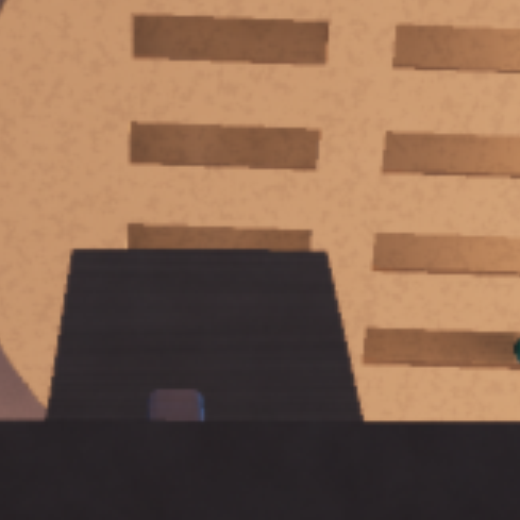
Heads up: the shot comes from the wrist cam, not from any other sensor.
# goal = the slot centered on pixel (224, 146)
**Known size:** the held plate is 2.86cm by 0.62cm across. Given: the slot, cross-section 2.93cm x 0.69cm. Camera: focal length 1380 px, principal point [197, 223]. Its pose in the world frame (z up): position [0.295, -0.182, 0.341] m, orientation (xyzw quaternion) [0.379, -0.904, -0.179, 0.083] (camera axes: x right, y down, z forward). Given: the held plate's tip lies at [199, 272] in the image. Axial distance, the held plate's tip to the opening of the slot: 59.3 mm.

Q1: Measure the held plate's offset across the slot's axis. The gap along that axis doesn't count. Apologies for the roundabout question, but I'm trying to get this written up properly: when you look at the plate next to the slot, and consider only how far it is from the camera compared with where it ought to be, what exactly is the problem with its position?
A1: It's too close to the camera
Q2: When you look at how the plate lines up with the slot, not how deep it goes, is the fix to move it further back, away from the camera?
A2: Yes
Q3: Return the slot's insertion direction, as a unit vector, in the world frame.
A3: [0.00, 0.00, -1.00]
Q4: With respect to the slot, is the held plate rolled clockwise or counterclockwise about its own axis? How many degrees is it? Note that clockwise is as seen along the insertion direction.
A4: 2° counterclockwise
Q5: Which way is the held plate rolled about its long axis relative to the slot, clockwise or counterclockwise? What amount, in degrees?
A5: 2° counterclockwise
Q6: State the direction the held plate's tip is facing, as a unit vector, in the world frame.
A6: [0.03, -0.04, -1.00]
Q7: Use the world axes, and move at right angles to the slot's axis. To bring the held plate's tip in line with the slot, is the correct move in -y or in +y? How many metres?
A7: 0.0007 m +y
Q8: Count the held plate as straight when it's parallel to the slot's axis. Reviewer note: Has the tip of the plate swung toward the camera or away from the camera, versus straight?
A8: The tip has swung 3° toward the camera.
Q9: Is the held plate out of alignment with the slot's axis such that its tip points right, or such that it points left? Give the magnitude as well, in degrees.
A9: 0°
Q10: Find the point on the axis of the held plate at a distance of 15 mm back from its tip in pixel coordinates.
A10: [201, 340]
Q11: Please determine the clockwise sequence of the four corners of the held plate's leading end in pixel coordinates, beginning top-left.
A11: [71, 248], [326, 249], [324, 297], [73, 296]
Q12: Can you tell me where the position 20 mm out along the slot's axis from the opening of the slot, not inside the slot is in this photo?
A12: [229, 193]
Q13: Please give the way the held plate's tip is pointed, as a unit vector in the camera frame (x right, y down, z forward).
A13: [-0.01, -0.43, 0.90]
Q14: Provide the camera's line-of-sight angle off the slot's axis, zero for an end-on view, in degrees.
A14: 20
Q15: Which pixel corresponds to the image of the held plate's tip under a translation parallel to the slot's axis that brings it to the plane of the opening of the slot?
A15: [193, 110]
